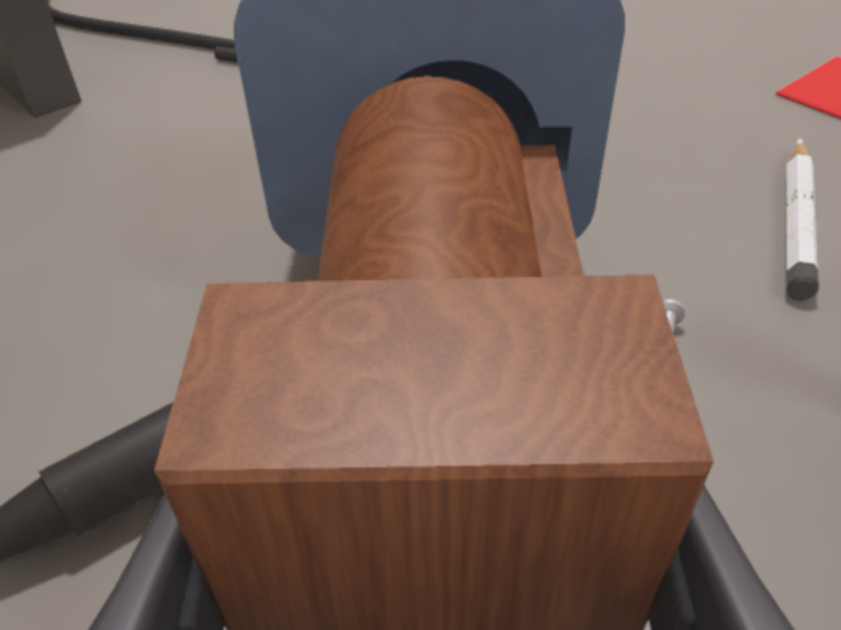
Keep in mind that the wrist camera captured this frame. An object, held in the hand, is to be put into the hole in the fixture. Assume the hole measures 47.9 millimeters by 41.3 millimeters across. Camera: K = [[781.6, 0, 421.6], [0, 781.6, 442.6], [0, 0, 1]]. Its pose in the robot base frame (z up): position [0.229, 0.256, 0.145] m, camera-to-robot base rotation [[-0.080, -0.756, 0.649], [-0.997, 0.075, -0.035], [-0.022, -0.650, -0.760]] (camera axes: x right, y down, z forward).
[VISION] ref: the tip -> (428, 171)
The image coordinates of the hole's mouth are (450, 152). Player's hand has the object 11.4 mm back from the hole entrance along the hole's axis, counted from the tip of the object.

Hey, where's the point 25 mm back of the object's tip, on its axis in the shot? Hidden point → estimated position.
(429, 238)
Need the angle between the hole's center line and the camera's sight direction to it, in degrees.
29.1
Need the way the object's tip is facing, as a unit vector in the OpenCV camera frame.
[0.00, -0.76, 0.65]
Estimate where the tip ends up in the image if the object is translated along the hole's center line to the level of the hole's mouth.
(427, 144)
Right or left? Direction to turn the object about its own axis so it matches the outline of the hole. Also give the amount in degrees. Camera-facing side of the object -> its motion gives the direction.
0.0 degrees
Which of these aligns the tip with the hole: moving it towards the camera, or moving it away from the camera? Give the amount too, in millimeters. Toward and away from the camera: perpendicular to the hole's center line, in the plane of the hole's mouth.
2.2 mm away
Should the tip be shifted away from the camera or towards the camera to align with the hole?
Away
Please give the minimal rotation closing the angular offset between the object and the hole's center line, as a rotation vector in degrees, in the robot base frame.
[0, 0, 0]
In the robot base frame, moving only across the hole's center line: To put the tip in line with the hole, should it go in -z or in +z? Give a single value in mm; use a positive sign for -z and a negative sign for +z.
2.0
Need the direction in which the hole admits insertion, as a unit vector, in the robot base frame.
[1.00, -0.08, 0.00]
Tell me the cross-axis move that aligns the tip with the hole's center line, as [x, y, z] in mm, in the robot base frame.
[-0.4, -5.2, -2.0]
